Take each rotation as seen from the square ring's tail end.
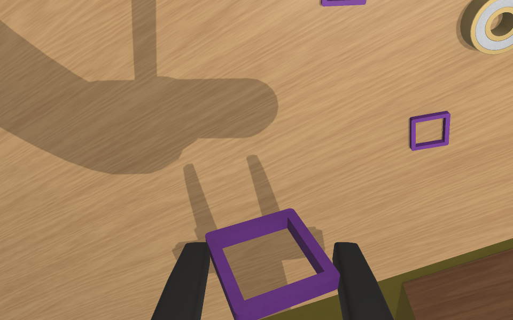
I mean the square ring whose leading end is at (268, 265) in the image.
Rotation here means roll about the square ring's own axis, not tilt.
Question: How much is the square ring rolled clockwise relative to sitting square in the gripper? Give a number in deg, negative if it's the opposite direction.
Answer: -23
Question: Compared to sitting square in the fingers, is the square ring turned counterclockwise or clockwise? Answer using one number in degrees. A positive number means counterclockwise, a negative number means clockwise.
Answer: 23
